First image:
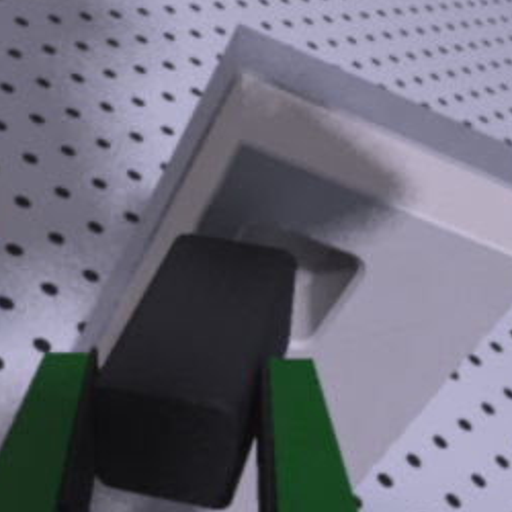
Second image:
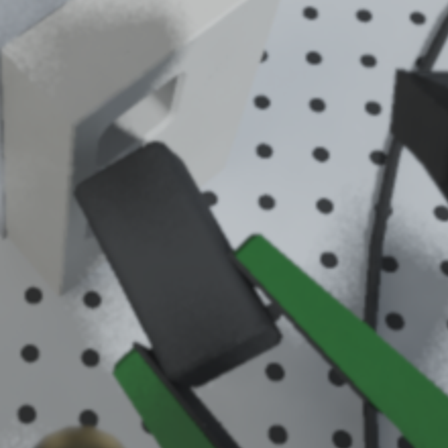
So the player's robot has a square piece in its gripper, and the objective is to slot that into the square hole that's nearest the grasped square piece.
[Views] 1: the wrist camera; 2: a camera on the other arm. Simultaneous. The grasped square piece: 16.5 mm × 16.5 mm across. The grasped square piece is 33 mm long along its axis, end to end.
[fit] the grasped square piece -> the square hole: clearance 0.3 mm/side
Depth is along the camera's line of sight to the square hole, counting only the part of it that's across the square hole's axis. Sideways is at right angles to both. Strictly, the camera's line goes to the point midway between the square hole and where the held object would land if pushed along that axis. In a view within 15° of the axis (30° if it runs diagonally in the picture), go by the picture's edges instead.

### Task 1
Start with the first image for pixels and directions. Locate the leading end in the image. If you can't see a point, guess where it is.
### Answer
(233, 291)
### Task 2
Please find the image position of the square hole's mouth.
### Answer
(281, 287)
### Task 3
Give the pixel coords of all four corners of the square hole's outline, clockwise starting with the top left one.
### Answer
(253, 220), (366, 264), (306, 349), (199, 310)
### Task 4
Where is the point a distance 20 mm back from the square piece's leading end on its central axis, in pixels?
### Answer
(192, 380)
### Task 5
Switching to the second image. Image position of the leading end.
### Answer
(127, 173)
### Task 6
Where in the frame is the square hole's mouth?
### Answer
(139, 125)
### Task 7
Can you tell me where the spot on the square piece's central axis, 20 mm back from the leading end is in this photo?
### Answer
(187, 283)
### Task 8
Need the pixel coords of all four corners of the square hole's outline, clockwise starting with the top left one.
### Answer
(103, 131), (183, 71), (172, 120), (97, 177)
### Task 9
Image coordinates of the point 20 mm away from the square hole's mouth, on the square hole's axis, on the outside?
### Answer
(225, 213)
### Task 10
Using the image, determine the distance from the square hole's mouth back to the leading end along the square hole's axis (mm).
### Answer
5.4
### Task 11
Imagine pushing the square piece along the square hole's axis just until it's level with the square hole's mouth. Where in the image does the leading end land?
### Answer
(105, 150)
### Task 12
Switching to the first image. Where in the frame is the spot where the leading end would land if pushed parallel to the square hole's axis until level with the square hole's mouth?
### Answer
(233, 266)
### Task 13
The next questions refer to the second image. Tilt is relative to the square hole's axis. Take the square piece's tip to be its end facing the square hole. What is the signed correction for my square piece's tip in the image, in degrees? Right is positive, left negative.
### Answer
-14°
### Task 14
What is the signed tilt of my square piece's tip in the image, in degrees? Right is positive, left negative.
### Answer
14°
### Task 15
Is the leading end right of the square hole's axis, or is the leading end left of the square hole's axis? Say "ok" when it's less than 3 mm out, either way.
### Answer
Left
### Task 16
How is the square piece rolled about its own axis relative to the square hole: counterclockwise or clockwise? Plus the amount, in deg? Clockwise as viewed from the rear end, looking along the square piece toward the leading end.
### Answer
24° counterclockwise
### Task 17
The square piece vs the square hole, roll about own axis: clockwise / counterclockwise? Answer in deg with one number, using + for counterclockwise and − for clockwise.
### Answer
+24
